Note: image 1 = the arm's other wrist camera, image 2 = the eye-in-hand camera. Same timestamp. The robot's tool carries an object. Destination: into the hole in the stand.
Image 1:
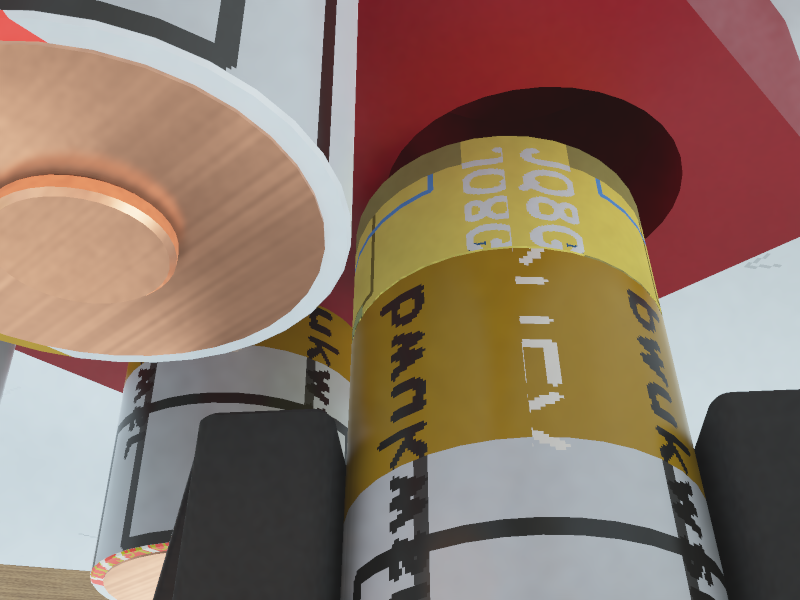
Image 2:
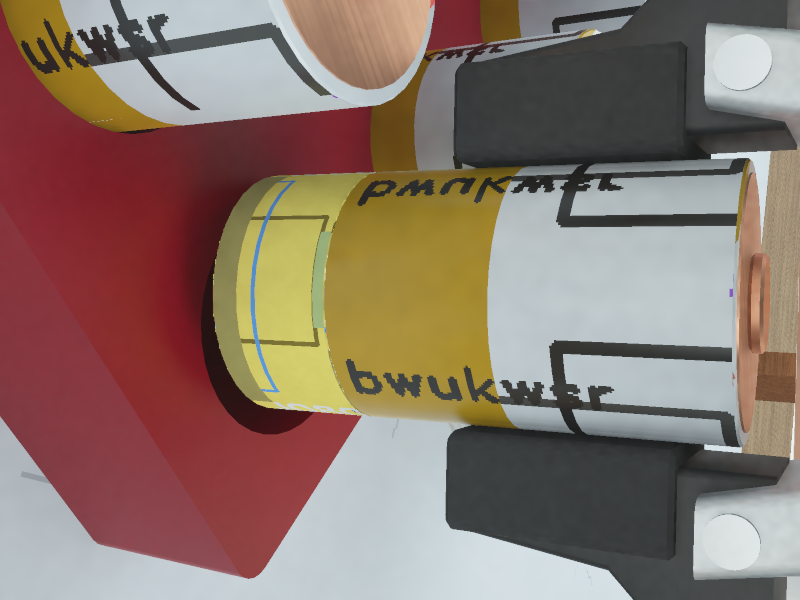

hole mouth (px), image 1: (531, 196)
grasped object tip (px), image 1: (496, 243)
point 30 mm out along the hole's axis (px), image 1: (566, 510)
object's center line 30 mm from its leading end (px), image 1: (523, 542)
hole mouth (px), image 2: (280, 320)
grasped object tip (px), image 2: (279, 292)
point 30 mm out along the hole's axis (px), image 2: (515, 330)
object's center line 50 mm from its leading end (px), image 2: (751, 303)
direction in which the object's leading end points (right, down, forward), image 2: [-0.91, -0.02, 0.42]
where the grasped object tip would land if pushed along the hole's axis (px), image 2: (262, 291)
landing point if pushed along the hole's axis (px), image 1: (494, 222)
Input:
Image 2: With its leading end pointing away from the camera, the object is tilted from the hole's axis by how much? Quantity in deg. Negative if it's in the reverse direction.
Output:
-7
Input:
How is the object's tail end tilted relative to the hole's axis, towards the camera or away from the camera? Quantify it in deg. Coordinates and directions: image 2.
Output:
away, 7°
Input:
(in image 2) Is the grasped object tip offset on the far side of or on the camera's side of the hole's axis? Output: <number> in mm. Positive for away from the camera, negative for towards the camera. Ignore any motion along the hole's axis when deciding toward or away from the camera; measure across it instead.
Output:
-4
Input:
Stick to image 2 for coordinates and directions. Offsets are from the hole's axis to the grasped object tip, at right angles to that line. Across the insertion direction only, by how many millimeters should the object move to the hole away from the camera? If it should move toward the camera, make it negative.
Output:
+4 mm
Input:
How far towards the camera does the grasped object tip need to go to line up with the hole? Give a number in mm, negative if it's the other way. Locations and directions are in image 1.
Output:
3
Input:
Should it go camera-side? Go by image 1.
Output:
Yes.
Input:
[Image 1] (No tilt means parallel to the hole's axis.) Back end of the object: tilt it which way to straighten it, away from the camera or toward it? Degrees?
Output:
Away from the camera, 7°
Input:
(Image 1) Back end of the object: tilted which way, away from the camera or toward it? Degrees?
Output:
Toward the camera, 7°
